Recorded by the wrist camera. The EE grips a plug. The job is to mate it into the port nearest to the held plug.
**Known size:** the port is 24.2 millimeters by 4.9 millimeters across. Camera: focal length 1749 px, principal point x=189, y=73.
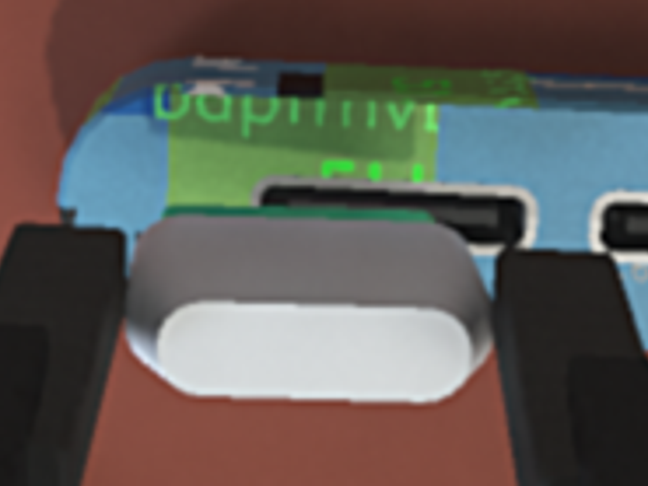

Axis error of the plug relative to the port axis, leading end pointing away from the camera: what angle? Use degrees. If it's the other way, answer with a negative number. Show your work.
If it were straight, the plug would be seen about 18° from end-on
It's seen about 19° from end-on
Its rear end leans 19 - 18 = 1° away from the camera, so its leading end points toward the camera
Answer: -1
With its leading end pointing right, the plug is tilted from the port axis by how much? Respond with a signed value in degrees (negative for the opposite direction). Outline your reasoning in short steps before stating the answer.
Leading end at x=296, y=231
20 mm back along its center line: x=308, y=314
If it were straight, that would be at x=291, y=313
The difference has a component of 17.7 px right
At about 13.13 px/mm, that's 17.7 / 13.13 = 1.3 mm
Its rear end leans asin(1.3 / 20) = 4° that way, so its leading end points left
Answer: -4
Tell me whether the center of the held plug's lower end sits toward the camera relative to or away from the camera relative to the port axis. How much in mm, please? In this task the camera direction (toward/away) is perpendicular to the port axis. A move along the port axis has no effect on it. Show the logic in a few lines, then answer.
Leading end at x=296, y=231, port at x=392, y=215
Gap along the axis ≈ 7.1 mm
Pushed straight in, it lands at x=298, y=206
Its miss has a component of 9.7 px toward the camera
Scale that way ≈ 10.47 px/mm
Offset = 9.7 / 10.47 = 0.9 mm
Answer: toward, 0.9 mm
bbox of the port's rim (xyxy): [259, 184, 526, 246]
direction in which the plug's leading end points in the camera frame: [0.01, -0.23, 0.97]
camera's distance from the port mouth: 16.1 cm
